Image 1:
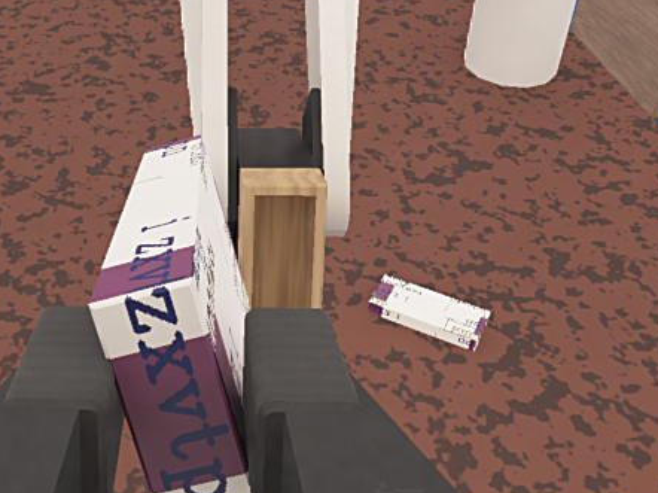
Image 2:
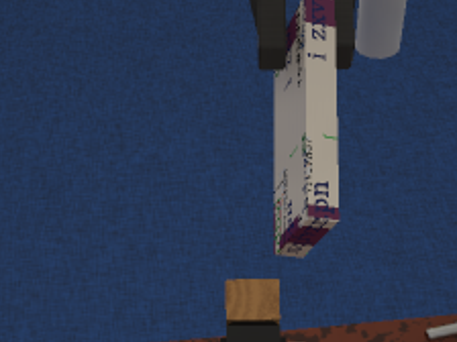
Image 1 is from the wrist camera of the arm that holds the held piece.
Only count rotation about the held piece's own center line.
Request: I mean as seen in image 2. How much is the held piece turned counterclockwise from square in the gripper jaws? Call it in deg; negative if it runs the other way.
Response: -16
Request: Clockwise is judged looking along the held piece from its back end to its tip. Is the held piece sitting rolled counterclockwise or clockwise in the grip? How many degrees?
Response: 16 degrees counterclockwise
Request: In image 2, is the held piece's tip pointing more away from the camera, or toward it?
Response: Toward
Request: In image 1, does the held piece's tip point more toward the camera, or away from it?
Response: Away
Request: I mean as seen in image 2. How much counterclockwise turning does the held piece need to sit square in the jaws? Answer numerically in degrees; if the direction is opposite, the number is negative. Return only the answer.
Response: 16
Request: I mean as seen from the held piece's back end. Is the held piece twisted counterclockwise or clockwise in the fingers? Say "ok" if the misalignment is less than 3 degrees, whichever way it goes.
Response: Counterclockwise
